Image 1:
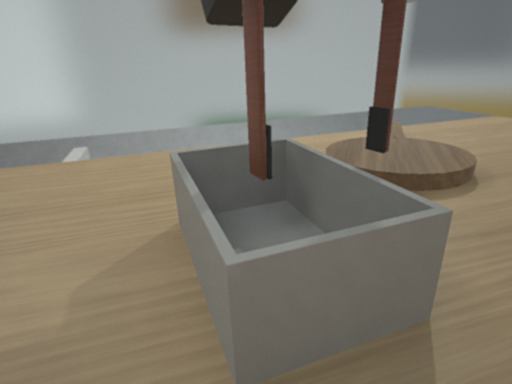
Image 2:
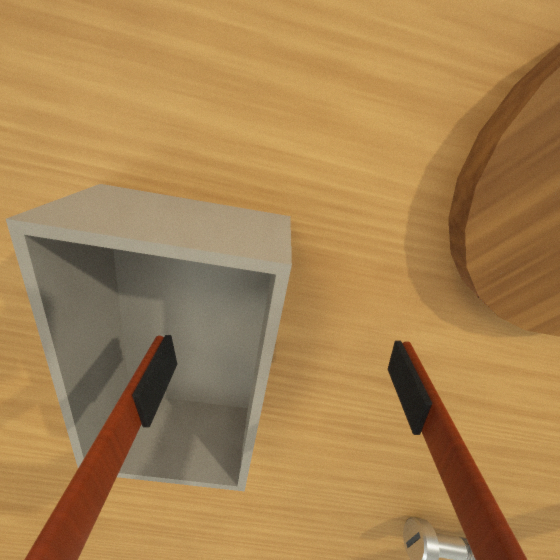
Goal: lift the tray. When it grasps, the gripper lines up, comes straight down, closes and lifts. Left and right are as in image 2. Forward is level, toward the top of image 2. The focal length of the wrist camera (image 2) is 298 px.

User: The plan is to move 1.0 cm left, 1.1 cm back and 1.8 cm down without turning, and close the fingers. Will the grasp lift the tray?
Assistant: Yes

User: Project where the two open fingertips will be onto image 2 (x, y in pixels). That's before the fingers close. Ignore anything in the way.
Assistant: [171, 340] and [352, 344]
